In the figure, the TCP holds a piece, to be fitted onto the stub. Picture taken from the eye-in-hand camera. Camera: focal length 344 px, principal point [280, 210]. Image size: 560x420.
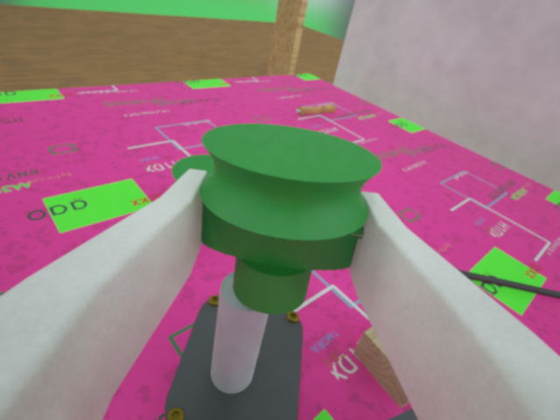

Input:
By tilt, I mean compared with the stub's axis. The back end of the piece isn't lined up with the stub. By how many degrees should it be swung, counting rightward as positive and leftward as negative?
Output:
+3.1°
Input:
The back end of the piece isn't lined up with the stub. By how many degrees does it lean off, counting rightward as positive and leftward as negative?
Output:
-3.1°
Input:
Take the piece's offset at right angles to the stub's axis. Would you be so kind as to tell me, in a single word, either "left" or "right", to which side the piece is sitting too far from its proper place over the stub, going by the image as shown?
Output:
right
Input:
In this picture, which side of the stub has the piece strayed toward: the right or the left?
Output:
It has strayed toward the right.
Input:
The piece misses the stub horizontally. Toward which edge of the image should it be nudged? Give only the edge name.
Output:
left
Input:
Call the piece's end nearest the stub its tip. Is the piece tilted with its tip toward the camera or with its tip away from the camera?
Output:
It's tilted 9.3° with its tip toward the camera.
